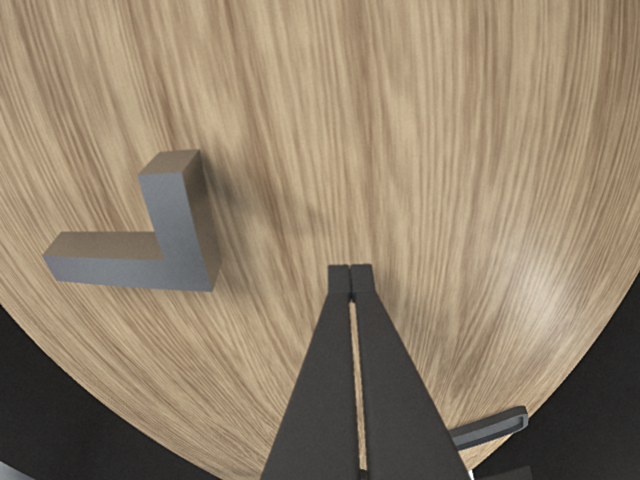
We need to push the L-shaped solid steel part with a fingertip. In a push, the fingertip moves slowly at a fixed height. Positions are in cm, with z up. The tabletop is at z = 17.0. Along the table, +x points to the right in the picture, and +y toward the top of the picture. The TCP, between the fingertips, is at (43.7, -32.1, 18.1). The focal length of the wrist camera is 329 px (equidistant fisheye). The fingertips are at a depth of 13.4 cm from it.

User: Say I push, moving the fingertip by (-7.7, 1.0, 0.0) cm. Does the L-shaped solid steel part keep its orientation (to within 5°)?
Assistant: Yes.

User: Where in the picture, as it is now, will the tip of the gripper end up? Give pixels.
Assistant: (165, 250)

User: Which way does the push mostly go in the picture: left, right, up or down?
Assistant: left

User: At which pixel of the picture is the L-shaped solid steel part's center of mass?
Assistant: (138, 245)

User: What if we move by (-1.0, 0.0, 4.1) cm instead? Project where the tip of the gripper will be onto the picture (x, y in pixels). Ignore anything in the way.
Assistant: (326, 356)

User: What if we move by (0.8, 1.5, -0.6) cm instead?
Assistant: (371, 233)

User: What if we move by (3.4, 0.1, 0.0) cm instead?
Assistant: (429, 267)

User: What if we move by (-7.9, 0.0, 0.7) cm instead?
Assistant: (161, 280)

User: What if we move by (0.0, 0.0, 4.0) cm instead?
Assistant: (357, 352)

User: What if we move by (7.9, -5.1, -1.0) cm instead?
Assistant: (476, 318)
